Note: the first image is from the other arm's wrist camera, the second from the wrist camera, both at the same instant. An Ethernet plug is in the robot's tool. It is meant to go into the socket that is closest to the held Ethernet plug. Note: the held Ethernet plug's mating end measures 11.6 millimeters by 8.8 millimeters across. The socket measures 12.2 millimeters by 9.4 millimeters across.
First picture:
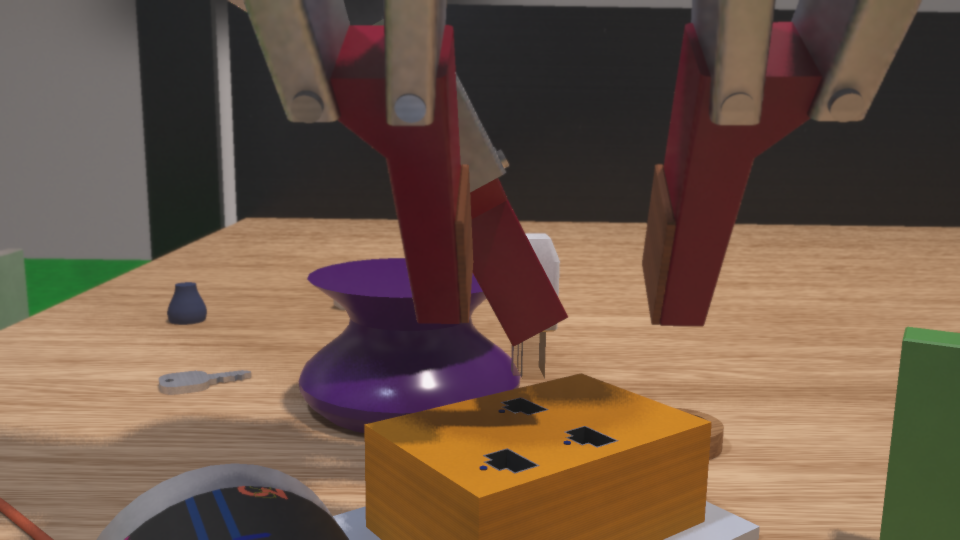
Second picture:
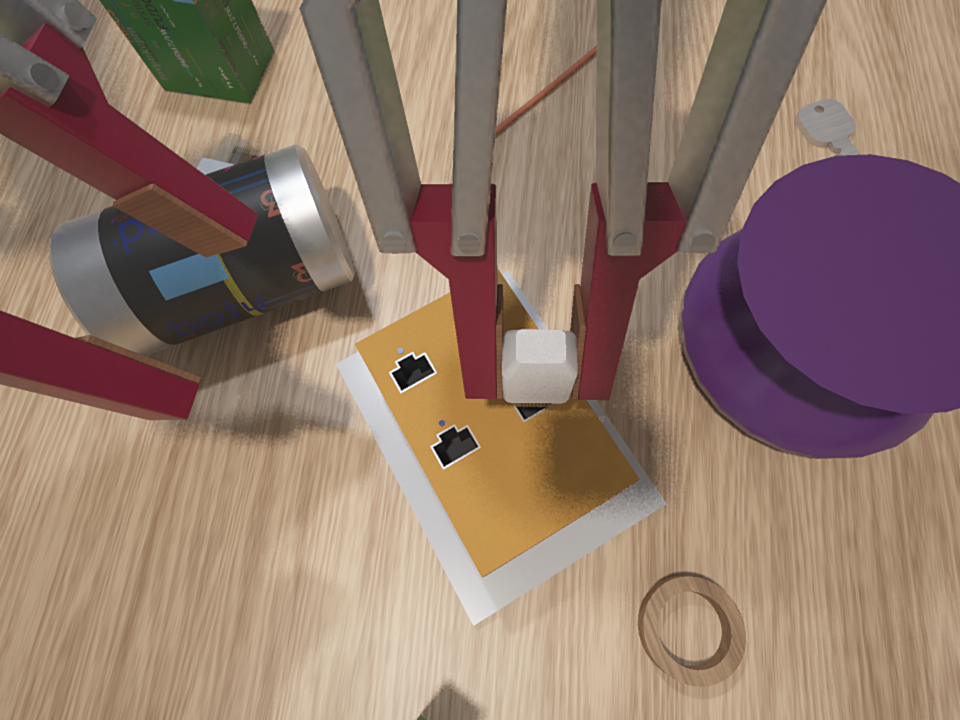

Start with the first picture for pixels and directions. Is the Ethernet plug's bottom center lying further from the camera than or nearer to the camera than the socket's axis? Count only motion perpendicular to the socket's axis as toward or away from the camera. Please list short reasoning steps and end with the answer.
The first picture: bottom at (530, 373), socket at (524, 406)
The second picture: bottom at (533, 396), socket at (534, 400)
Let g be the gap along the axis, d the offset away from the first picture's camera, and s the offset to the right in the first picture
s ≈ 1.6 mm
In the first picture it looks 9.6 mm out along the axis: 0.94 g + 0.35 d = 9.6
In the second picture it looks -0.6 mm across the axis (right is positive): 1.0 d + 0.01 s = -0.6
Solving: g = 10.4 mm, d = -0.6 mm
So: Nearer
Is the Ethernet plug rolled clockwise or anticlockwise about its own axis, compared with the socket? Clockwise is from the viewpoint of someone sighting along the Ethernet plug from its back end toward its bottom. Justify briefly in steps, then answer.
Across its bottom, its midline runs from (515, 373) to (545, 373)
Matched to the socket, that would run from (519, 376) to (541, 371)
So it's rolled about 32° clockwise
So: Clockwise
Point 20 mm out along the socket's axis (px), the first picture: (526, 341)
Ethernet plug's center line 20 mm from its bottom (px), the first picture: (532, 307)
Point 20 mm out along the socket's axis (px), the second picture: (538, 381)
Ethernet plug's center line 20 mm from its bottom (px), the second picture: (536, 374)
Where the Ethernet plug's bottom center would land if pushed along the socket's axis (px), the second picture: (532, 405)
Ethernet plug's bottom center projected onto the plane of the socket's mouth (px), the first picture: (529, 407)
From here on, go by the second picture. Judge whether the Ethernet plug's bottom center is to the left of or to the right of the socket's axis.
Left
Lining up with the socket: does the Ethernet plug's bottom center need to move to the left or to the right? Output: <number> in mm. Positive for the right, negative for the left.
0.6
